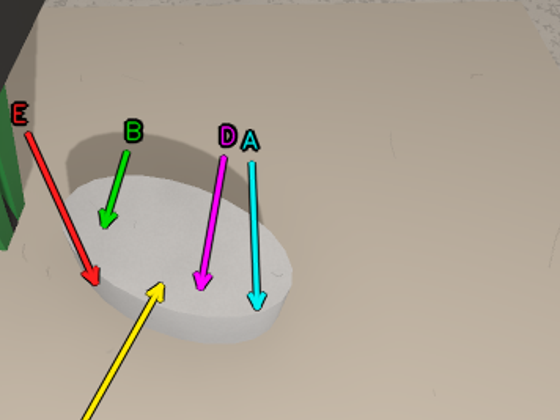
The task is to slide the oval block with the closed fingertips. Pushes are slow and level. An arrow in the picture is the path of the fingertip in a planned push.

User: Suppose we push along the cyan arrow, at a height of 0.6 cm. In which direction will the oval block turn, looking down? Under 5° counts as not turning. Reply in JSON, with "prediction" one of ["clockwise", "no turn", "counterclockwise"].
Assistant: {"prediction": "clockwise"}

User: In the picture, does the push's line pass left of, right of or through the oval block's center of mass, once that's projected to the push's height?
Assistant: Right of it

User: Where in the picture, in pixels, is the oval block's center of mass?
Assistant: (174, 259)

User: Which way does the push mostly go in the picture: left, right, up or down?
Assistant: down
